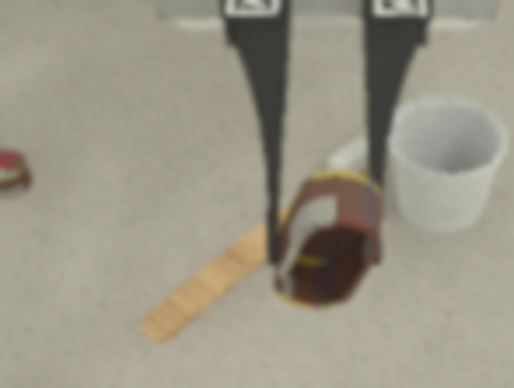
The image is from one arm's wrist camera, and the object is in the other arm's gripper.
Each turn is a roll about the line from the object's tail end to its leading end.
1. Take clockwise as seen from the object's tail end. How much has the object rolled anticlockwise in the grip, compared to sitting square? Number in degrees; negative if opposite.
+19
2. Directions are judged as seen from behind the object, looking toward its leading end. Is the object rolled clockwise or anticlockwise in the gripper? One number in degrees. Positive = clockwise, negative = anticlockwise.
-19
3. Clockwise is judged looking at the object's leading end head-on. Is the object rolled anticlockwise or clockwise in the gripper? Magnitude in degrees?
Clockwise, 19 deg
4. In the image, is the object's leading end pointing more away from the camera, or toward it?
Toward
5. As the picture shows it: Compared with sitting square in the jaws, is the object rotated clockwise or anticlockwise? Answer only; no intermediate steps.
Clockwise
